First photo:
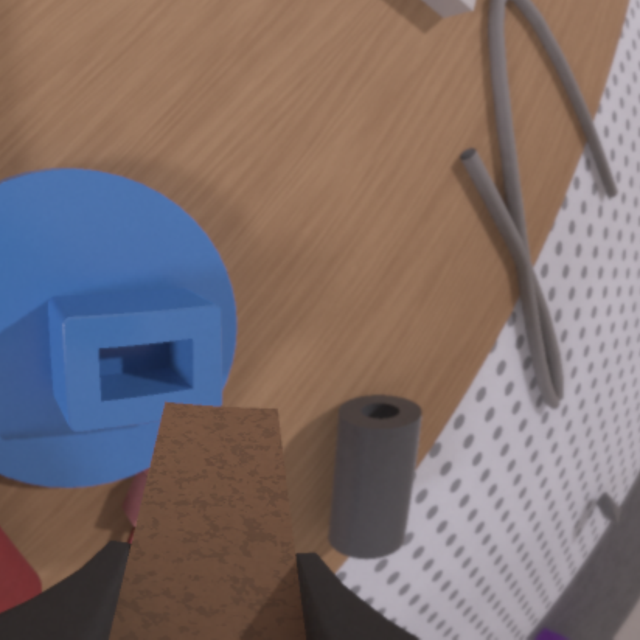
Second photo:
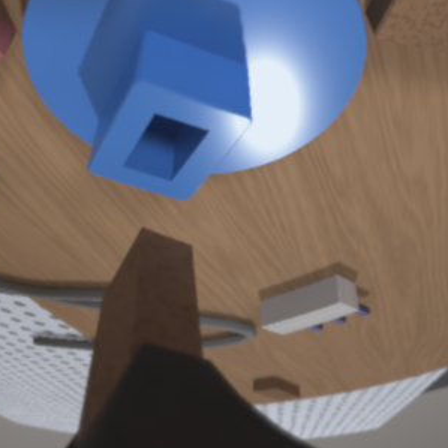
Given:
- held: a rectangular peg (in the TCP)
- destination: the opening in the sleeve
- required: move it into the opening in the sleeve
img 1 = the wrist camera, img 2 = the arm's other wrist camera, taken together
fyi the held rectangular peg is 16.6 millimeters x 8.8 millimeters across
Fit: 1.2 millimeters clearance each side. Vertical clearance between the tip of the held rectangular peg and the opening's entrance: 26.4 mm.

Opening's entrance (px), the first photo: (147, 370)
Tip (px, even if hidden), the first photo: (220, 427)
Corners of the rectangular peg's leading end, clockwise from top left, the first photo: (169, 403), (273, 409), (269, 447), (168, 441)
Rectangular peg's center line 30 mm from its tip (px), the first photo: (212, 570)
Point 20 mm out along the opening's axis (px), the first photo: (191, 412)
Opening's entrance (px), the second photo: (163, 149)
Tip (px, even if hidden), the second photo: (146, 270)
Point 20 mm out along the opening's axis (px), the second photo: (154, 235)
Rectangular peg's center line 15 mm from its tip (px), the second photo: (143, 325)
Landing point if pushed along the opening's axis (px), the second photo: (159, 154)
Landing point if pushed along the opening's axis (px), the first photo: (157, 369)

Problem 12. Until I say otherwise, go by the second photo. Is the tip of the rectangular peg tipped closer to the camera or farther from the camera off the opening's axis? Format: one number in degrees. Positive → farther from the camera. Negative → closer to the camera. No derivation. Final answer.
30

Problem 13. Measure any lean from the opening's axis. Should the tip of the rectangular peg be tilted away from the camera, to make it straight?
No

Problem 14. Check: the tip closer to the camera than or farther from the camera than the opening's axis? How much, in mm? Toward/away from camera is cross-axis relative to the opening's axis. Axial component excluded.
Farther, 1.7 mm

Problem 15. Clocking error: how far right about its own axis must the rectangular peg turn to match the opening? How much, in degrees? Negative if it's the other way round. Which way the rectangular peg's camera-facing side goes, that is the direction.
-1

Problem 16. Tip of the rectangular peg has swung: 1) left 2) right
1
